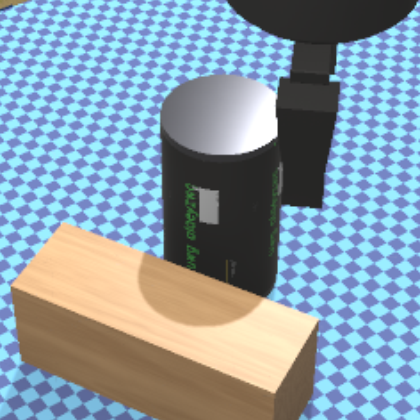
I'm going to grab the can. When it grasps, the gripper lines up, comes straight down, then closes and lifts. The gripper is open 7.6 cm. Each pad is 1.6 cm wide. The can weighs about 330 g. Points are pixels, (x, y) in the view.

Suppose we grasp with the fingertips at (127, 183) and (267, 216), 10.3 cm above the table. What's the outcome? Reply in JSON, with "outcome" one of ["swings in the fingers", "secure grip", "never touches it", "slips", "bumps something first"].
{"outcome": "never touches it"}
